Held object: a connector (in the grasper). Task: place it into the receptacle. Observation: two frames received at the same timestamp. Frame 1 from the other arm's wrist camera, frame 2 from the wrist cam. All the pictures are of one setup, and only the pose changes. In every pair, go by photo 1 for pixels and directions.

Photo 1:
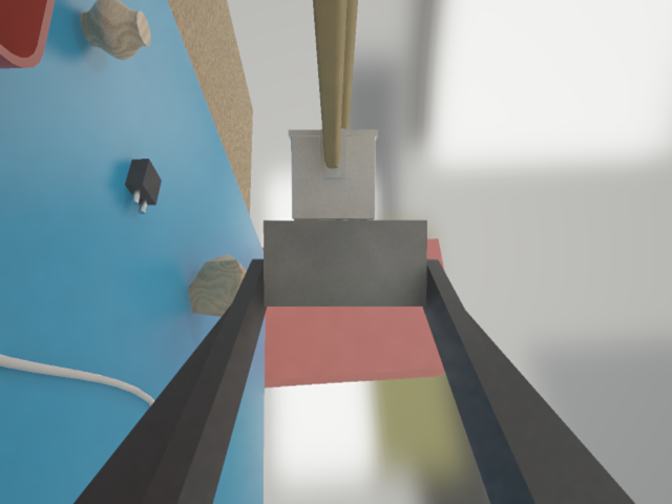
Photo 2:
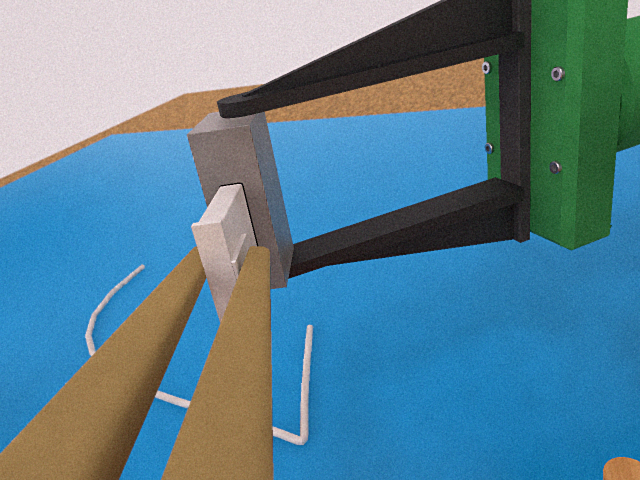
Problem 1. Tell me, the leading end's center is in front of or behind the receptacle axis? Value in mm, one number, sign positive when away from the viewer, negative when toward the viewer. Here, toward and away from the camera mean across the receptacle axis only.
0.0
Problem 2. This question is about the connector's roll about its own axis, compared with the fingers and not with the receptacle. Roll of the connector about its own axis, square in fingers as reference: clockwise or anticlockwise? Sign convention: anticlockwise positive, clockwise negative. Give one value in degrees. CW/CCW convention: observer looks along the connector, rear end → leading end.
10
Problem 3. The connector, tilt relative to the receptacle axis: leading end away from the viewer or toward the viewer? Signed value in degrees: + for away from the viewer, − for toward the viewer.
0
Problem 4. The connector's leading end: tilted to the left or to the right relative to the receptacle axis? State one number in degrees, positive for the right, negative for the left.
0
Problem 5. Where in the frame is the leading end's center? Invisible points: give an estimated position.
[333, 219]

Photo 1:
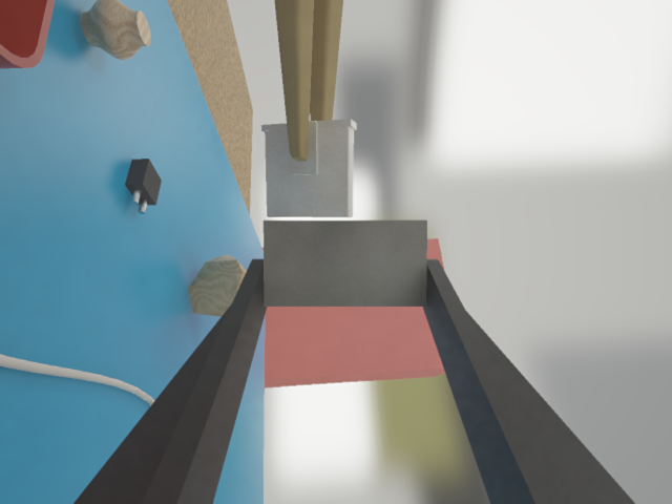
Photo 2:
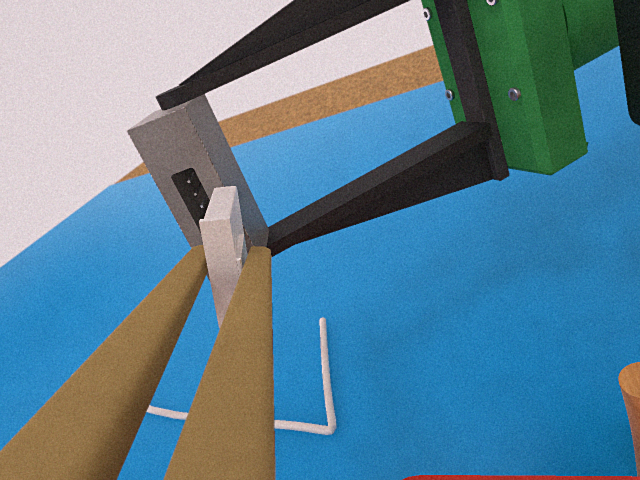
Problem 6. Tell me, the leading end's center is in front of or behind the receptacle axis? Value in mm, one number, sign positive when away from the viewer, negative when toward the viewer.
-5.5
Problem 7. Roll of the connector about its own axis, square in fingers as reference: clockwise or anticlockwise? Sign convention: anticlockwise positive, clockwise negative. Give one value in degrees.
5
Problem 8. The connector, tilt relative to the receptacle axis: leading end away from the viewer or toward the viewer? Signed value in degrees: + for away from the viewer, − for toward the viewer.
4
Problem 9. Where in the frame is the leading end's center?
[309, 217]

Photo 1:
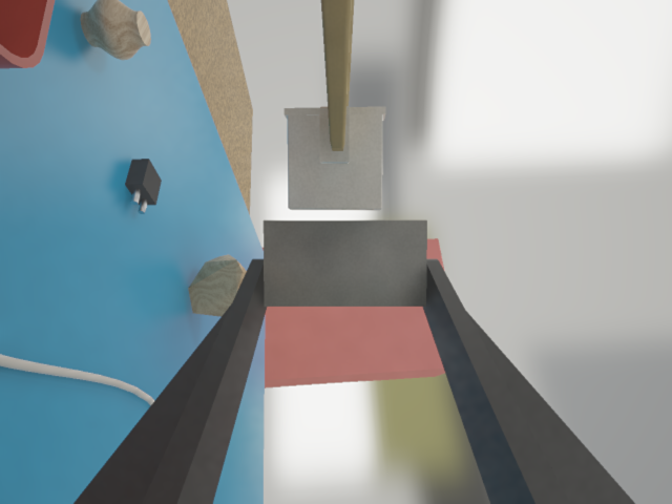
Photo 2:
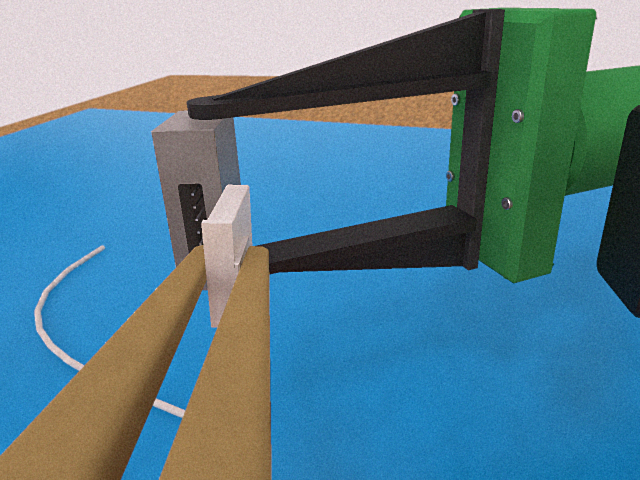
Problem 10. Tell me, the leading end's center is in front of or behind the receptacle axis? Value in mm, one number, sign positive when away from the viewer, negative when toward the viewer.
-14.3
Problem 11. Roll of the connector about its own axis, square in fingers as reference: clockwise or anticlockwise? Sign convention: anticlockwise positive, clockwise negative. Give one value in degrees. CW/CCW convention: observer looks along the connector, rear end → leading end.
0
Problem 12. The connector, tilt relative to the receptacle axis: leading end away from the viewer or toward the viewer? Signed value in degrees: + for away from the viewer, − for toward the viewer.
1
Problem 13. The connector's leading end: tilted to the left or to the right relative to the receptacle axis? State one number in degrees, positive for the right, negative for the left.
0
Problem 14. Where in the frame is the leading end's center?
[335, 209]

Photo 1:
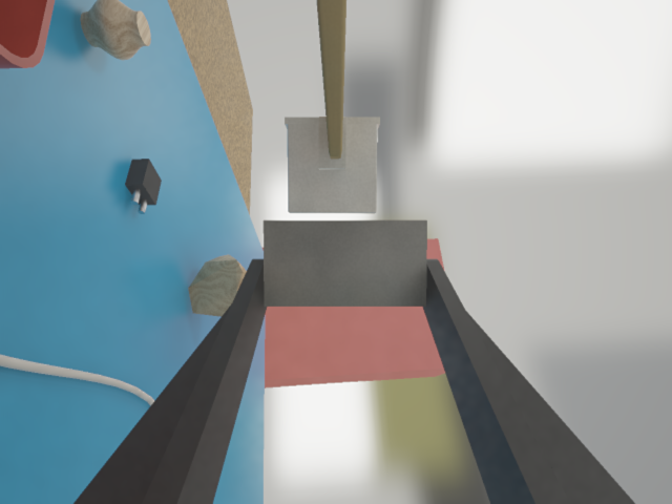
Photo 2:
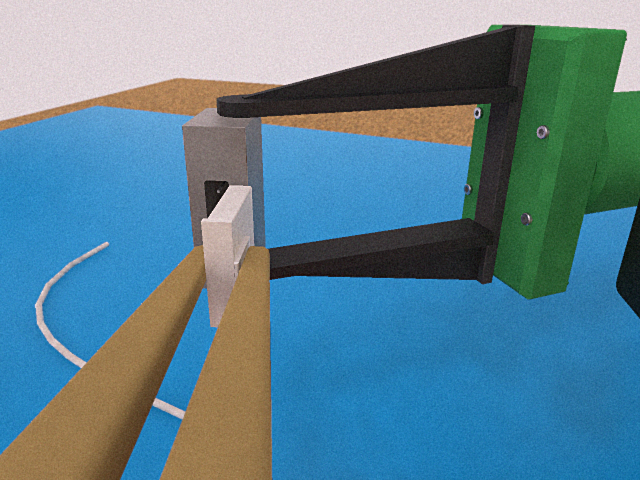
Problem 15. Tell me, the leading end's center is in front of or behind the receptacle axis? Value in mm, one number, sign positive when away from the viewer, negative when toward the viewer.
-7.5
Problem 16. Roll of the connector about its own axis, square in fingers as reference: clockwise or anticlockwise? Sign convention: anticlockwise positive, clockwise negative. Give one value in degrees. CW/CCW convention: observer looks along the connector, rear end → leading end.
0
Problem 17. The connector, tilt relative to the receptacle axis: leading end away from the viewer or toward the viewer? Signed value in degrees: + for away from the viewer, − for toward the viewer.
0
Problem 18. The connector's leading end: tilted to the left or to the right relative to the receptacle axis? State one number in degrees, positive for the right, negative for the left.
0
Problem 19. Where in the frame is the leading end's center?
[332, 213]

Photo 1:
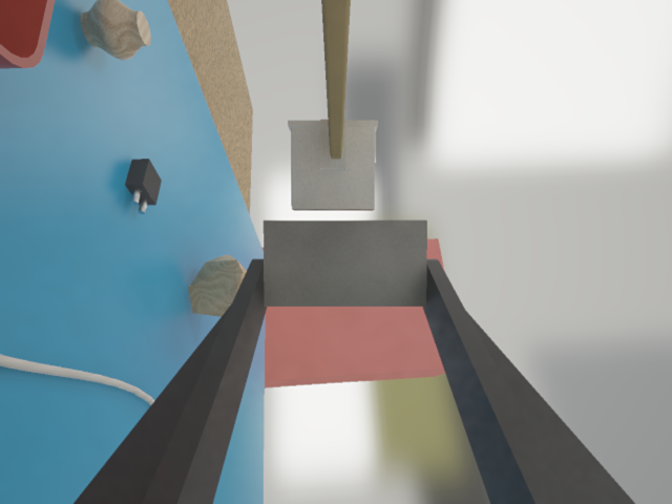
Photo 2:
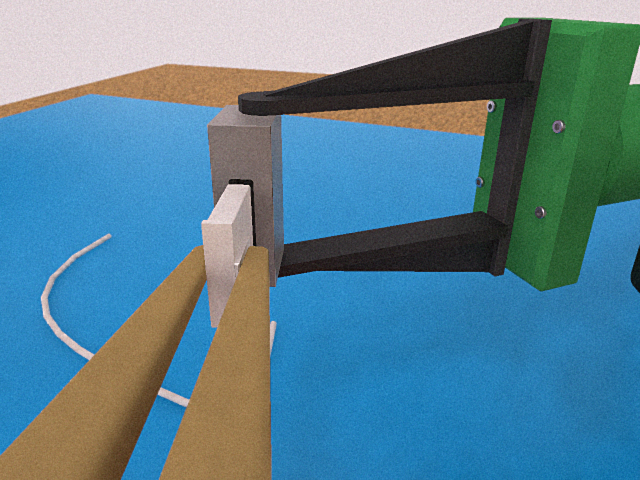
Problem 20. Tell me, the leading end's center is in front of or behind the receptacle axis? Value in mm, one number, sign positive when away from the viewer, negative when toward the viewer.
0.0
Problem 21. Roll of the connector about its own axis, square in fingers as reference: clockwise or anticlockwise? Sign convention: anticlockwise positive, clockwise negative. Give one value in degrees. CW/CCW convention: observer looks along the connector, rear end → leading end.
0
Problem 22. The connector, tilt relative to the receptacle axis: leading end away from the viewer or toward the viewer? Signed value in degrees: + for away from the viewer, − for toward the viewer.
0
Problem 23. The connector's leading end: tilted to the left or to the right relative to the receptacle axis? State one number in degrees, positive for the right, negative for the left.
0
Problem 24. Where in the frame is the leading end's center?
[333, 210]

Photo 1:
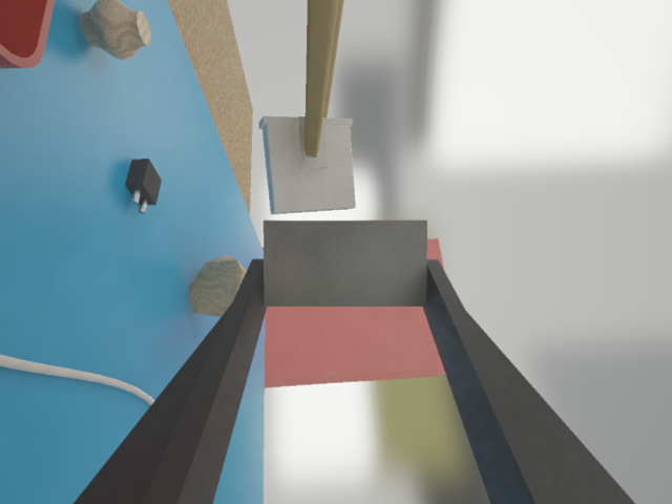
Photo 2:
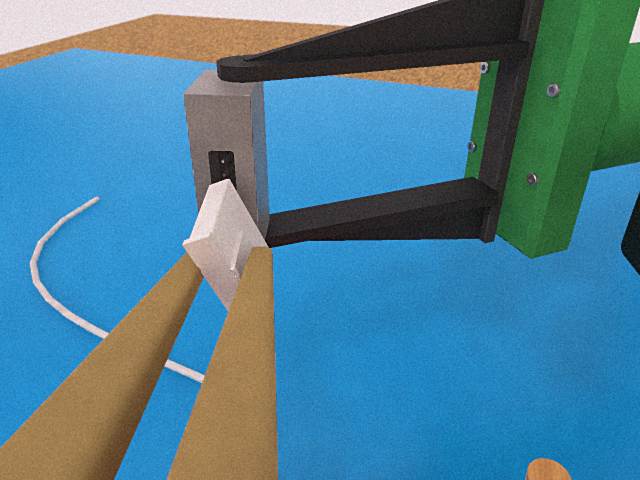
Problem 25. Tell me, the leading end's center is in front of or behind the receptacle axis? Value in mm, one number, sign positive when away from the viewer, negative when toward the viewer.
-4.7
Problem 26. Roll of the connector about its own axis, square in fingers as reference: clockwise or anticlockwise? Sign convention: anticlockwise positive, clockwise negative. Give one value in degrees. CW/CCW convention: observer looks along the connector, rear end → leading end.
22
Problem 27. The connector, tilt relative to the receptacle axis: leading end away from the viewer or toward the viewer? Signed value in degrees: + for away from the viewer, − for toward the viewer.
1
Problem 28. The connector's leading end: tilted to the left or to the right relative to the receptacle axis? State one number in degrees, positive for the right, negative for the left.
5
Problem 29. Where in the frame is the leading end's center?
[314, 211]
